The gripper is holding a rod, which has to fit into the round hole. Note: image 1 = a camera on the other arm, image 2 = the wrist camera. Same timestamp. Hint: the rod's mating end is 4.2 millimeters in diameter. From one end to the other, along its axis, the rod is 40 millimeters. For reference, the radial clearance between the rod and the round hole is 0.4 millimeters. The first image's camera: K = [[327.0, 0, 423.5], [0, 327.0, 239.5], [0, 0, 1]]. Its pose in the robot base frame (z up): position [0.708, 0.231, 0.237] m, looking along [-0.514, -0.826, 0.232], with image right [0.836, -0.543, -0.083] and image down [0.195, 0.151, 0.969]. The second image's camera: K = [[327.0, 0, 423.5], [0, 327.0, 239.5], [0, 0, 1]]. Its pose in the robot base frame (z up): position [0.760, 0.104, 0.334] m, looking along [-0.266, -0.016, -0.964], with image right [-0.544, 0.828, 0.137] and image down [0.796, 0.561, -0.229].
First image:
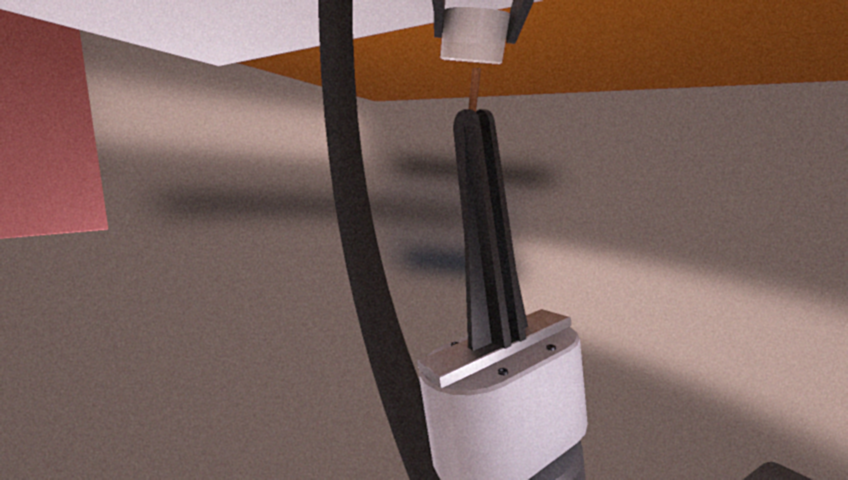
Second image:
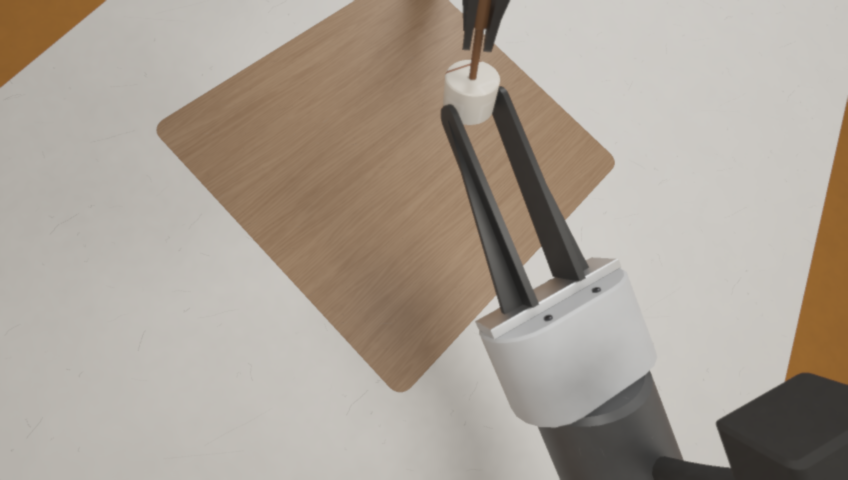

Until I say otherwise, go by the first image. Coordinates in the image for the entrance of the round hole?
[472, 61]
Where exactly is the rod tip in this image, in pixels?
[476, 68]
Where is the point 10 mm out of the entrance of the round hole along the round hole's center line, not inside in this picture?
[469, 84]
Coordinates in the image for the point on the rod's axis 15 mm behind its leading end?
[473, 101]
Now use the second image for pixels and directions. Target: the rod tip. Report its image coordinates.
[472, 78]
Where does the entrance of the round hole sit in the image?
[471, 77]
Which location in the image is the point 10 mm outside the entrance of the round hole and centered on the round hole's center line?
[474, 59]
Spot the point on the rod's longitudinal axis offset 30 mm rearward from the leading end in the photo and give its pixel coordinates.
[481, 17]
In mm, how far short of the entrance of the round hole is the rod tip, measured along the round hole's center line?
2.6 mm
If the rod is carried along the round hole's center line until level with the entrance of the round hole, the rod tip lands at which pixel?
[471, 82]
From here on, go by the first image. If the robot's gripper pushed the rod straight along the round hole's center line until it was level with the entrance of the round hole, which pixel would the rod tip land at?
[477, 62]
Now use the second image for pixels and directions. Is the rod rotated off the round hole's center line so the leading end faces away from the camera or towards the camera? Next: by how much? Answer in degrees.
away, 1.1 deg
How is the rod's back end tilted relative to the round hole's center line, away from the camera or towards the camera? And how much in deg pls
towards, 1.1 deg
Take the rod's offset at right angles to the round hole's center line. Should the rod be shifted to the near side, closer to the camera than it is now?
No
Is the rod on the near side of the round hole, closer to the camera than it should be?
Yes
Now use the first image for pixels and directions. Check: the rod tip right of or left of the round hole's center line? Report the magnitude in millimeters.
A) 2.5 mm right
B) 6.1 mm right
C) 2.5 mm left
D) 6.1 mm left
A
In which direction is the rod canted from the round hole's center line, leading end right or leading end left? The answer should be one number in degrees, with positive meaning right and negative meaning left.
-1.6
